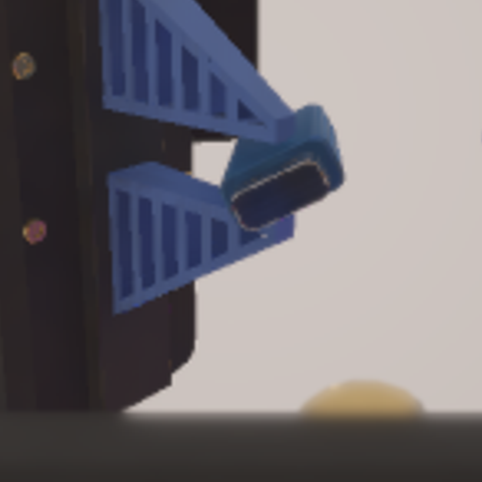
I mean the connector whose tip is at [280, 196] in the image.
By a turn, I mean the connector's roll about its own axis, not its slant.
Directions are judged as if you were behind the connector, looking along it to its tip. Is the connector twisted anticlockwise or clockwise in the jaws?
Clockwise
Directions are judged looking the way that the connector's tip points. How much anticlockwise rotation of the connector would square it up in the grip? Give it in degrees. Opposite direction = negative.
27
